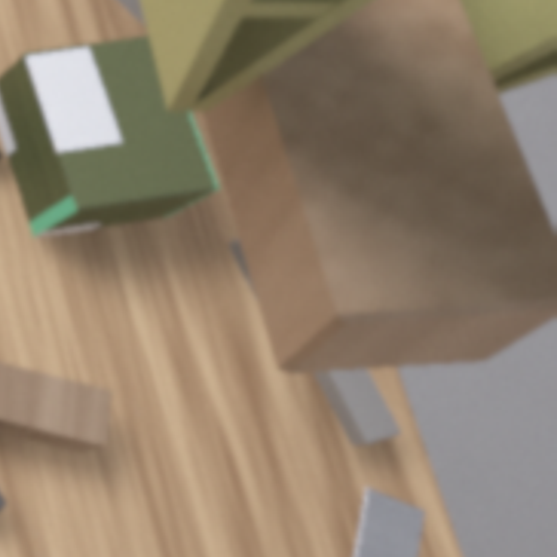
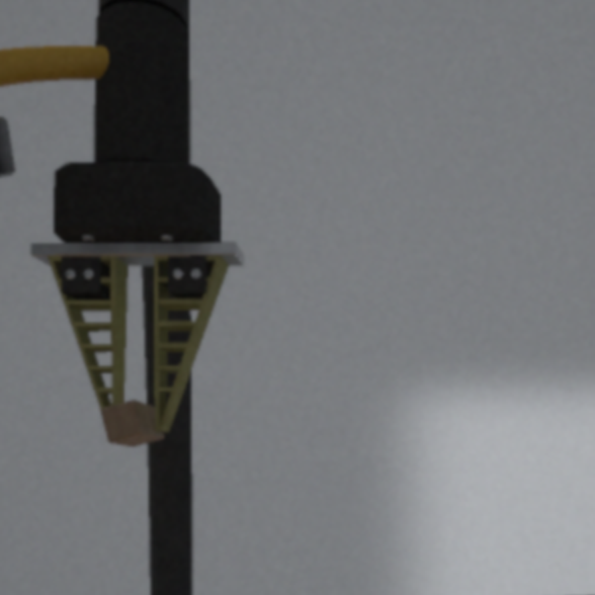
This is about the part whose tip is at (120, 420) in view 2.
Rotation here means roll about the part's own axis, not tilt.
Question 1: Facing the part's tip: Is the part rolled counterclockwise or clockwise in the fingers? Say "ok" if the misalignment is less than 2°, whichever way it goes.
counterclockwise
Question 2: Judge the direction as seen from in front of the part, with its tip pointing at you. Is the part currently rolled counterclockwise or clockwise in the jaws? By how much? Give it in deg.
counterclockwise, 16°
